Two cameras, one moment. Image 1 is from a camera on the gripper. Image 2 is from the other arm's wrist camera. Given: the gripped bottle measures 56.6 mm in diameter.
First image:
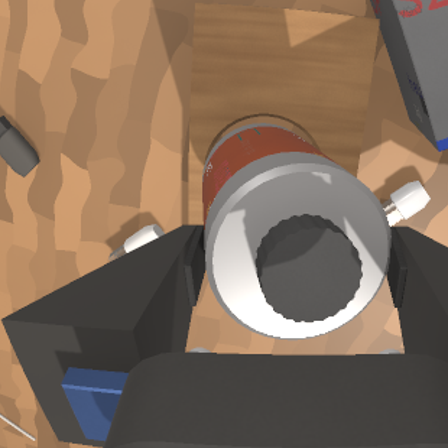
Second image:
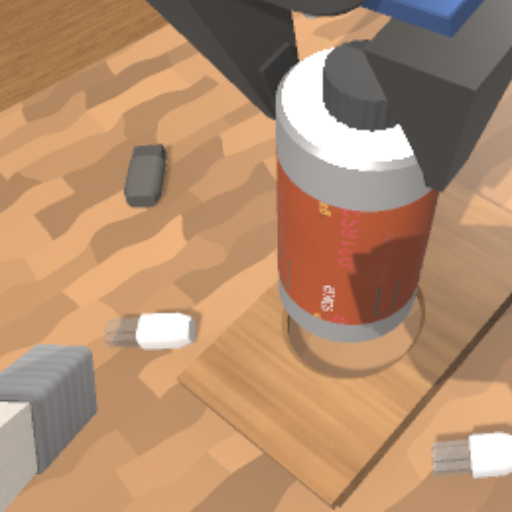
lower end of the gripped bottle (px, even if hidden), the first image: [260, 180]
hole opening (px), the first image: [263, 172]
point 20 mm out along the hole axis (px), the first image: [262, 187]
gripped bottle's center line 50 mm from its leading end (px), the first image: [276, 209]
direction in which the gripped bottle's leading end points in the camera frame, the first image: [-0.21, -0.30, 0.93]
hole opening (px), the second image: [353, 313]
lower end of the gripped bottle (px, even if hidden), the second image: [347, 286]
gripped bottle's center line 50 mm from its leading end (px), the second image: [356, 208]
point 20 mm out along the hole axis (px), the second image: [345, 288]
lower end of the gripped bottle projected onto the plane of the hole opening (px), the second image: [354, 308]
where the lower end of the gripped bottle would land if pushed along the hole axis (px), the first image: [261, 167]
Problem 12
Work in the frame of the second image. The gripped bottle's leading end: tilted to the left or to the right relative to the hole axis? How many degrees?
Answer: left, 13°
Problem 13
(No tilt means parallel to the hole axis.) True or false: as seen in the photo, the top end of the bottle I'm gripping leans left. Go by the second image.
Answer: False
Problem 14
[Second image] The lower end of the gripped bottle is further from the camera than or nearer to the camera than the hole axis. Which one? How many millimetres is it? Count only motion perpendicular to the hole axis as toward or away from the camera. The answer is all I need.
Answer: further, 2.5 mm
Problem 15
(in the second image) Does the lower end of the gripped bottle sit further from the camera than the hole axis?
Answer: yes
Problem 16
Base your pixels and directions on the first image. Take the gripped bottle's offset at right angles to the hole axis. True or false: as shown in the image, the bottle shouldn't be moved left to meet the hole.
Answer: True
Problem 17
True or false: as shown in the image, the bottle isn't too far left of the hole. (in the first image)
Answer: False
